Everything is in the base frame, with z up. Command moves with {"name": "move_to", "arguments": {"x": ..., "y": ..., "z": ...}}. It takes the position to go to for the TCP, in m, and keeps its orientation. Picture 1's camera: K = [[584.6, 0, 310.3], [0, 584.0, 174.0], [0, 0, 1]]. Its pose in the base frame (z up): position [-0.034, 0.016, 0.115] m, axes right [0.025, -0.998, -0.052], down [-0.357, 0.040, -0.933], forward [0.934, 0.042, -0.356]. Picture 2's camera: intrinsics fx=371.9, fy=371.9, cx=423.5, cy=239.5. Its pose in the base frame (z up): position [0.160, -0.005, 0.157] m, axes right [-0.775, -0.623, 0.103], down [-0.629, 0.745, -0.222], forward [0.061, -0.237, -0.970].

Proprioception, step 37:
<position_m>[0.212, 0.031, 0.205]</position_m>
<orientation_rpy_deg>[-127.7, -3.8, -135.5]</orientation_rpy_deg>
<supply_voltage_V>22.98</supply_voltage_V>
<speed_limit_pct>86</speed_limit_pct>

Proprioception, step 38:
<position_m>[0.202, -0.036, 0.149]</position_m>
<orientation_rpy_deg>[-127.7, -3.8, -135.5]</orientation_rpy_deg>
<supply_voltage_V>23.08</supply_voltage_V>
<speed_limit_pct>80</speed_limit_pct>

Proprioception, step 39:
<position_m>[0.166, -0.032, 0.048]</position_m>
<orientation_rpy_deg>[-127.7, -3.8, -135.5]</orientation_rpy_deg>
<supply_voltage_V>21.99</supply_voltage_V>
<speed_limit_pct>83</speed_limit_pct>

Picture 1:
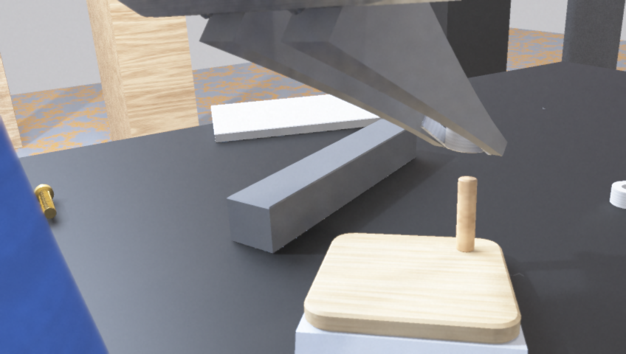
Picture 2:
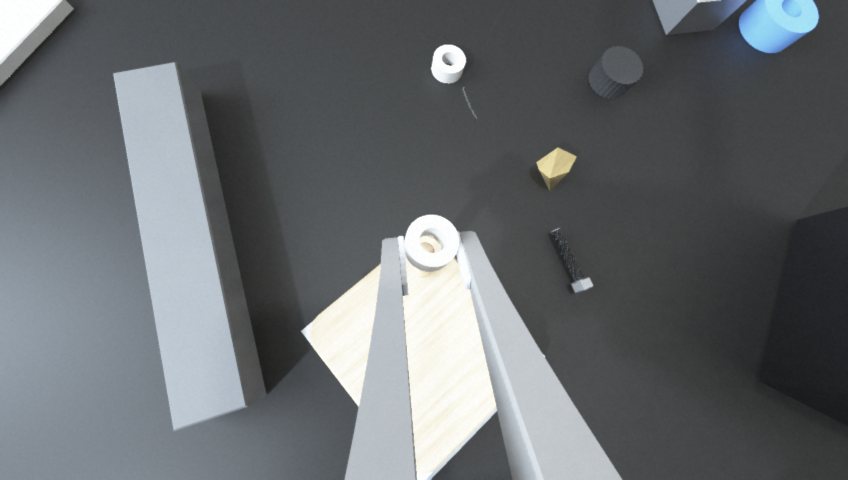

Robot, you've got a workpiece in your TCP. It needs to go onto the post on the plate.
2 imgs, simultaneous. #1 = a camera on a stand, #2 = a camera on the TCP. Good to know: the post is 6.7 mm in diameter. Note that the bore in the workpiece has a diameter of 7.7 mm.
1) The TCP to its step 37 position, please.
{"name": "move_to", "arguments": {"x": 0.212, "y": 0.031, "z": 0.205}}
